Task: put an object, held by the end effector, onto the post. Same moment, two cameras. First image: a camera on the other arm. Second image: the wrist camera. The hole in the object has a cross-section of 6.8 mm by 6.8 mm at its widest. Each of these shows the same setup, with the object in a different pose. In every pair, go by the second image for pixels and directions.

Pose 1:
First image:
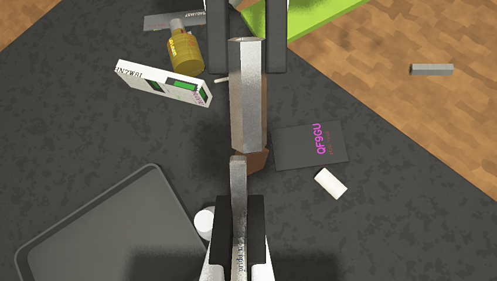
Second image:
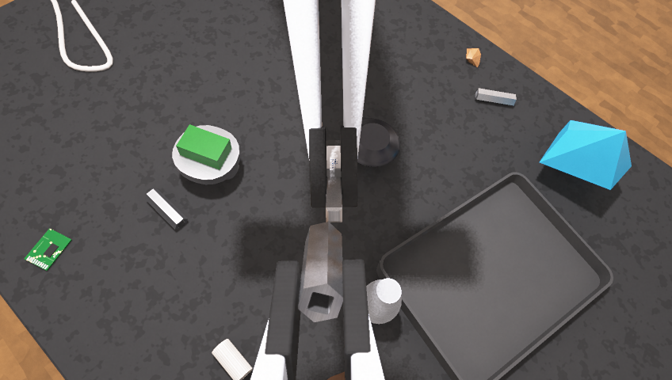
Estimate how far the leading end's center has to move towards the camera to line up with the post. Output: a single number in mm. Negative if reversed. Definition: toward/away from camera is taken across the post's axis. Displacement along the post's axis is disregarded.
+8.9
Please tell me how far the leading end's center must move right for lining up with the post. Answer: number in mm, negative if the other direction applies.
+3.8
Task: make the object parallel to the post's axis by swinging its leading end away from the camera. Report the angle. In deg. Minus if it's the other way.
+1
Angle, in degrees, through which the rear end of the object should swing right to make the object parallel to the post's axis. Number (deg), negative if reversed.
0
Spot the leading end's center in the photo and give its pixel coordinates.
(323, 237)
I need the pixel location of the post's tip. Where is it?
(334, 216)

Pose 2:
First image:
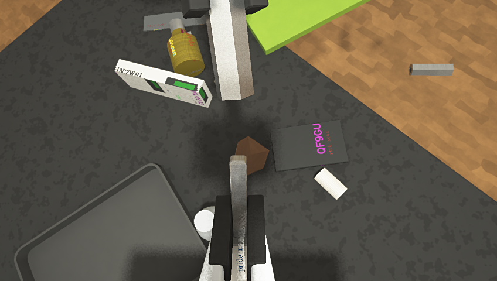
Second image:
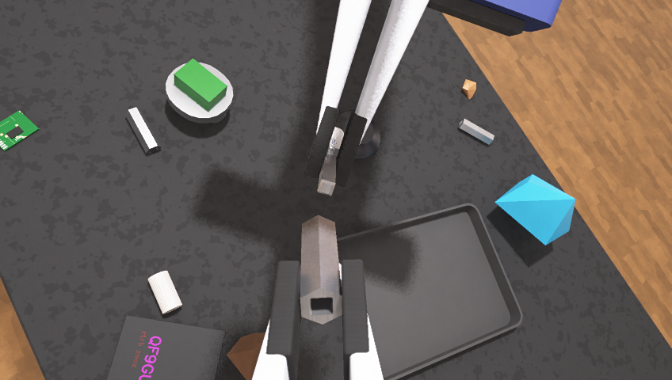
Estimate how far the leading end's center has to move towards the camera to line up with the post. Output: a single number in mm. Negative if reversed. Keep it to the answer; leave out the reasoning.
+8.5
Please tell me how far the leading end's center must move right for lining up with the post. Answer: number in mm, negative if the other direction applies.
+1.3
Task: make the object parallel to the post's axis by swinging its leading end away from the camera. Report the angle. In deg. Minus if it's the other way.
+4
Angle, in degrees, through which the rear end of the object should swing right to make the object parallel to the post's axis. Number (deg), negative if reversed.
-4
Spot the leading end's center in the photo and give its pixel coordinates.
(318, 230)
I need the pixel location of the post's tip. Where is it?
(326, 188)

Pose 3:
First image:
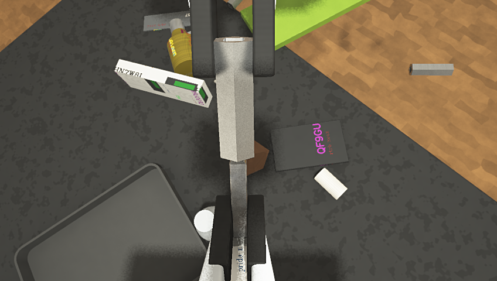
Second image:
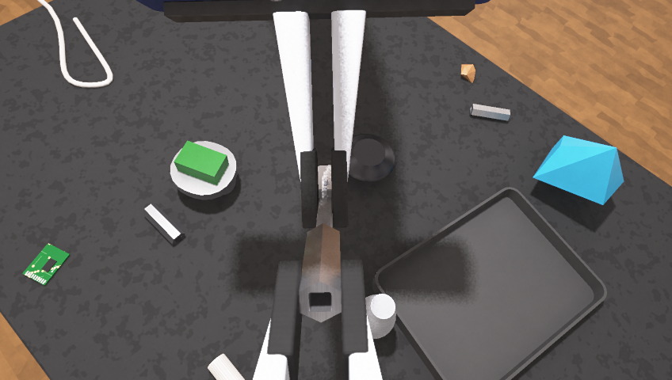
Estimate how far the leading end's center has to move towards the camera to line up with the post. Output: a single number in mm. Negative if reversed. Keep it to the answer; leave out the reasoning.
0.0
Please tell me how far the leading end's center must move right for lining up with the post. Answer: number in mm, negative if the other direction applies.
0.0
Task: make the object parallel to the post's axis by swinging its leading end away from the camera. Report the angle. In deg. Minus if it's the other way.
0
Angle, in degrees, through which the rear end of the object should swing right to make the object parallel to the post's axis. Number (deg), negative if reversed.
0
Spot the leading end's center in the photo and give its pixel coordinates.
(323, 239)
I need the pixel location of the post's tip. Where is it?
(323, 237)
